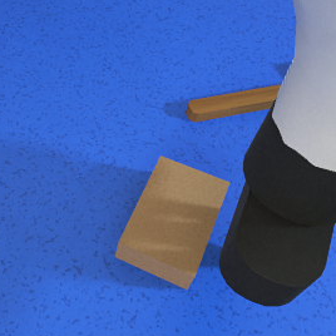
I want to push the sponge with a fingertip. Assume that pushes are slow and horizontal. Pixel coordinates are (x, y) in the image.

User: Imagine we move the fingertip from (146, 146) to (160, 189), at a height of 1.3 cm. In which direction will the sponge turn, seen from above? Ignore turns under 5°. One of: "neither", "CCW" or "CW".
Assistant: CW
